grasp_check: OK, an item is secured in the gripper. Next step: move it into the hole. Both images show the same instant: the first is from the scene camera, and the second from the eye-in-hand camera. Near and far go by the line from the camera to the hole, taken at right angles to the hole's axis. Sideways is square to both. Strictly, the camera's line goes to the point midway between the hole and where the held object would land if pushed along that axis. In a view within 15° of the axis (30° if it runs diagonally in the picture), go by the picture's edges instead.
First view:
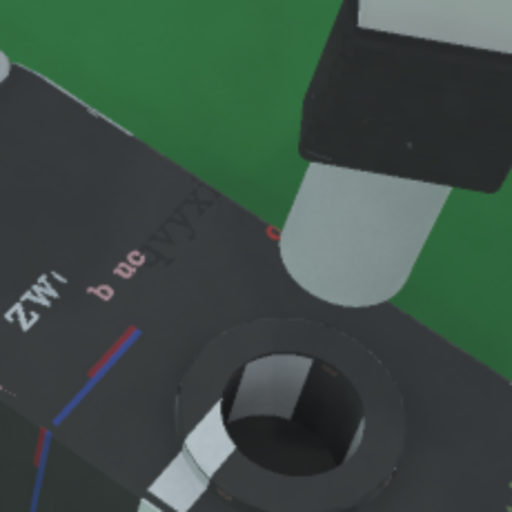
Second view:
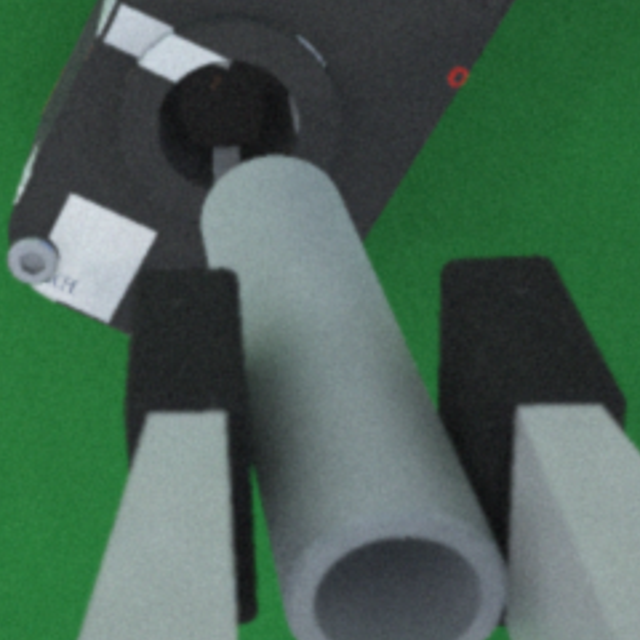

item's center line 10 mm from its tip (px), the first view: (370, 195)
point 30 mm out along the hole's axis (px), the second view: (235, 227)
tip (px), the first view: (344, 253)
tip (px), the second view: (271, 219)
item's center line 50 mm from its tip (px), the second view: (382, 557)
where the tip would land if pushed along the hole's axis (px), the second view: (257, 124)
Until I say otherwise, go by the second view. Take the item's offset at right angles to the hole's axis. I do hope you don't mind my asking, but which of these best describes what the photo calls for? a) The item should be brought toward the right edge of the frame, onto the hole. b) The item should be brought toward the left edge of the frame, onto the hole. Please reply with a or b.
b
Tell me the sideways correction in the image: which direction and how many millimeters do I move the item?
Left, 3.7 mm
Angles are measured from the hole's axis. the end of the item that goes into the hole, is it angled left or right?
left
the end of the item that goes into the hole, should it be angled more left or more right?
right
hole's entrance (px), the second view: (227, 127)
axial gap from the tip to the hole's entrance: 0.0288 m
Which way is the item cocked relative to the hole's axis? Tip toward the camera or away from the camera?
toward
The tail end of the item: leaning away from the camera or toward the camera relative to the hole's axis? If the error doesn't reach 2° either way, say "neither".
away
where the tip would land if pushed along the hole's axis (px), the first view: (294, 386)
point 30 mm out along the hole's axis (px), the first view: (345, 275)
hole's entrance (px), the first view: (292, 413)
